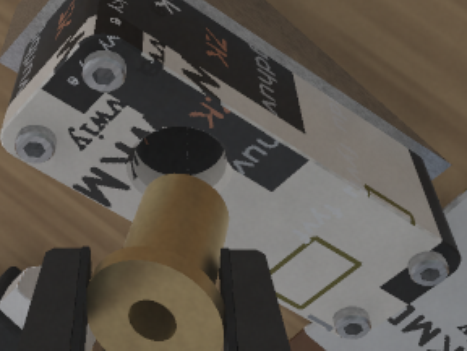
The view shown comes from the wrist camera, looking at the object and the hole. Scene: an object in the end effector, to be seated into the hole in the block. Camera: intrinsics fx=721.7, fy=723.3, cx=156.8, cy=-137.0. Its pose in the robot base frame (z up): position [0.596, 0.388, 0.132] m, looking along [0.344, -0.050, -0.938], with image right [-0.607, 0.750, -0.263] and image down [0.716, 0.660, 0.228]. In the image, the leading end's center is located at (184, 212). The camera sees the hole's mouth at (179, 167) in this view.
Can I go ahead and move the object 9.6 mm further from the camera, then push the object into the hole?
No. Swing the object's tail end 13 degrees to the right and 9 degrees further from the camera, pivoting on its leading end. Then make that move, and slide it straight in.
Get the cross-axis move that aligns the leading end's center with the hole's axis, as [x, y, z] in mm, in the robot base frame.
[8.0, 5.2, -1.6]
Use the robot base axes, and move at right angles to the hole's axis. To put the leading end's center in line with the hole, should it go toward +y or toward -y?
+y
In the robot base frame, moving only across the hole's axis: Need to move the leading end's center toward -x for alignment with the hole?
no
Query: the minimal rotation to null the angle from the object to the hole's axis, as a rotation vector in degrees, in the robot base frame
[-16, -1, 0]
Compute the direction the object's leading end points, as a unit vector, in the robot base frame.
[-0.02, -0.03, -1.00]
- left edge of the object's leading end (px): (141, 204)
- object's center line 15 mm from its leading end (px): (156, 307)
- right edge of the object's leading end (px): (229, 219)
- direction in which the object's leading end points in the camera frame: [0.25, -0.26, 0.93]
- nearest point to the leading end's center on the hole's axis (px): (179, 262)
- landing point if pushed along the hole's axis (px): (183, 120)
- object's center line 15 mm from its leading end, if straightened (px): (186, 325)
